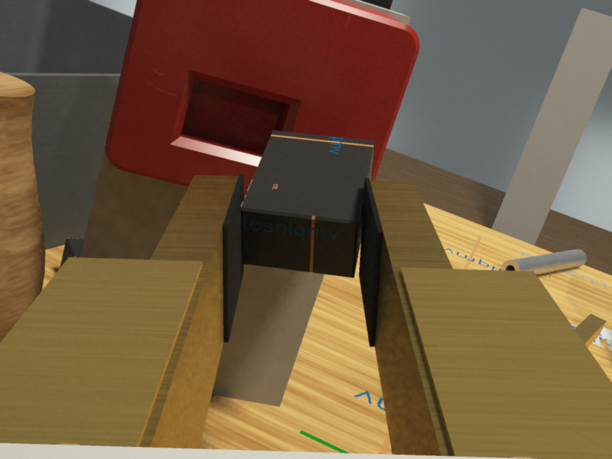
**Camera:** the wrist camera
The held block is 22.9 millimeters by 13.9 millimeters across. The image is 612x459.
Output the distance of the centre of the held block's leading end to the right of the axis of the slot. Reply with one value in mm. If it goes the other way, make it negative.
16.1
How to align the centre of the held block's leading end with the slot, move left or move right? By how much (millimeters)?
Left, 16.1 mm
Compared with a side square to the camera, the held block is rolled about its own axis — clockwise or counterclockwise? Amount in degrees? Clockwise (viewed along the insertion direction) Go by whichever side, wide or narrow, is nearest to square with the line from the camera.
Counterclockwise, 12 deg
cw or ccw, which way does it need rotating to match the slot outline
cw
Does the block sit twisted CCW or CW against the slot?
It sits twisted 15° CCW.
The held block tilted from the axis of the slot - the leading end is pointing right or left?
Right
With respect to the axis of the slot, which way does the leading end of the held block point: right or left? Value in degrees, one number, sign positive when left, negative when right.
-20
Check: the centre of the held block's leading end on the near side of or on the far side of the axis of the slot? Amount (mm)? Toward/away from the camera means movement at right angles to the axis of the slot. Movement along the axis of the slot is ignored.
Far side, 12.0 mm
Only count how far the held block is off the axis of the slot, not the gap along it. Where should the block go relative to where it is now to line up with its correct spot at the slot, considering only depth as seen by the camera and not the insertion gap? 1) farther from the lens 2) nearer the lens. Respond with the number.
2
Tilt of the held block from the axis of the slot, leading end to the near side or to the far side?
Near side
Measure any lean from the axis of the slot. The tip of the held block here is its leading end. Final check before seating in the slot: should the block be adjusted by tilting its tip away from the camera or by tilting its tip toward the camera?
It should be adjusted by tilting its tip 8° away from the camera.
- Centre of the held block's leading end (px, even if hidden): (322, 161)
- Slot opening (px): (235, 122)
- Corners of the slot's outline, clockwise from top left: (194, 79), (291, 106), (274, 162), (180, 138)
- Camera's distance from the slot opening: 18.6 cm
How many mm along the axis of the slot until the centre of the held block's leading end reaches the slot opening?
Hard to tell from nearly end-on: roughly 1 to 20 mm. A side view would settle it.
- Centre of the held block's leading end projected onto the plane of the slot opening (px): (314, 145)
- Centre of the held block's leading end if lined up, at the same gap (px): (238, 137)
